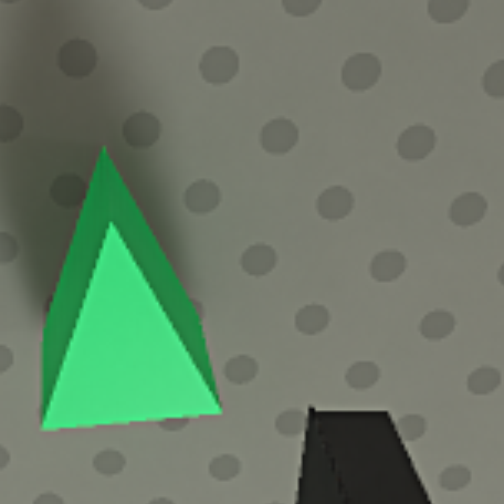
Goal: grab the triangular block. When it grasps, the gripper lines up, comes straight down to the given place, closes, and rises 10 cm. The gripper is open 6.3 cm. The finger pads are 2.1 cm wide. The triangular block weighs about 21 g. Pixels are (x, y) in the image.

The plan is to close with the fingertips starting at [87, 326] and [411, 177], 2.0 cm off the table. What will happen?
A finger hits the triangular block on the way in.
